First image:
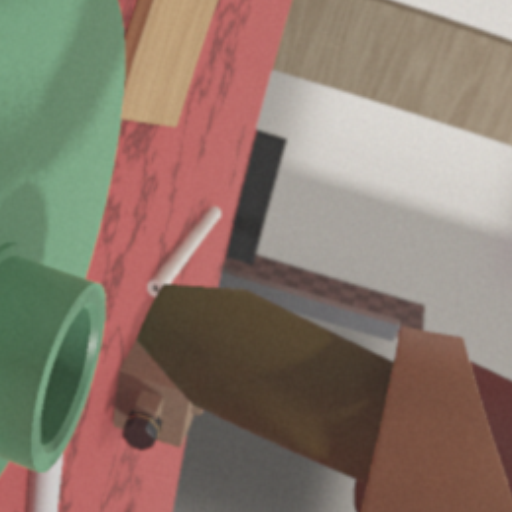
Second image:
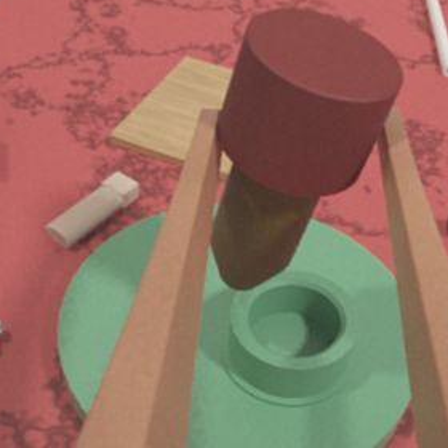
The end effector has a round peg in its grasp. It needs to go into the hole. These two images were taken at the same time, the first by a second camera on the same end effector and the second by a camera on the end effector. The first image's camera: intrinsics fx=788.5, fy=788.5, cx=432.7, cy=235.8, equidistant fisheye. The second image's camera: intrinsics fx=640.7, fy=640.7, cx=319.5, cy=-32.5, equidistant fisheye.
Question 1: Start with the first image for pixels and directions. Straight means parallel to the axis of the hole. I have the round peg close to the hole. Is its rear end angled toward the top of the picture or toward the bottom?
Bottom
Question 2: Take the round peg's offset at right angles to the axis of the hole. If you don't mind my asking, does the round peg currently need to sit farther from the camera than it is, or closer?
farther
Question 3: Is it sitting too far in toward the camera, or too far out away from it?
Too far in toward the camera
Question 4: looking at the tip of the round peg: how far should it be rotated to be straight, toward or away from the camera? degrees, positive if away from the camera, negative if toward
+6°
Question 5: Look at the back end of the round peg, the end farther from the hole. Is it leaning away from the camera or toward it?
Away
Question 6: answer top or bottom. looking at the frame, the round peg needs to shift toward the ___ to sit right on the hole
bottom
